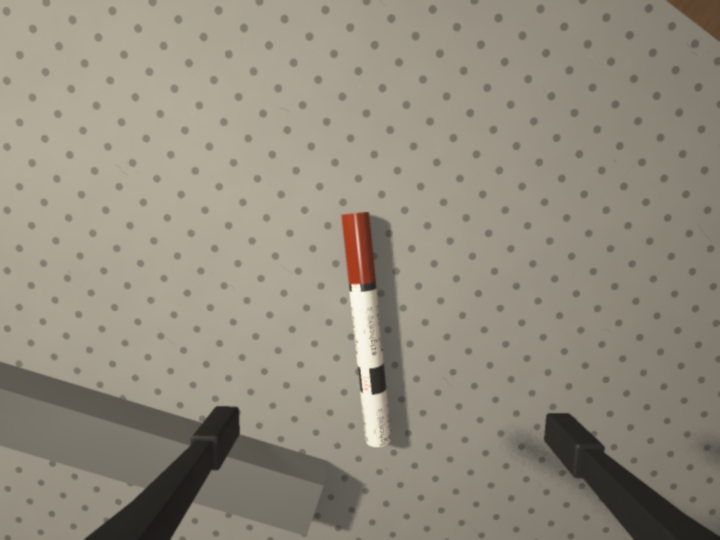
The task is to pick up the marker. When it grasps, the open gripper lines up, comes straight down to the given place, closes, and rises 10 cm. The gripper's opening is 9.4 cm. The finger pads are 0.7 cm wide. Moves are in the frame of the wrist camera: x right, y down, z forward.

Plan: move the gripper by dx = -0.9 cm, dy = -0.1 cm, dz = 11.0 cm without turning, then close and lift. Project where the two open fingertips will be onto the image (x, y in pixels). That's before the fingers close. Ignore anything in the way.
(283, 345) and (438, 348)

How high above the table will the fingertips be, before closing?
0.7 cm

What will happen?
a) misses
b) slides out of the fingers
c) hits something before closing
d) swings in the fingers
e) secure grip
e

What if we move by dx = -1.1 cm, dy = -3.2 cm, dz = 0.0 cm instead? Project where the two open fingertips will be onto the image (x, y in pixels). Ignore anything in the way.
(203, 316) and (507, 322)

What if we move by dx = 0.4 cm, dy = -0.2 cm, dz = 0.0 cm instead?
(254, 413) and (558, 420)

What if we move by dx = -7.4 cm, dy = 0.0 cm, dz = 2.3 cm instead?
(61, 395) and (314, 400)
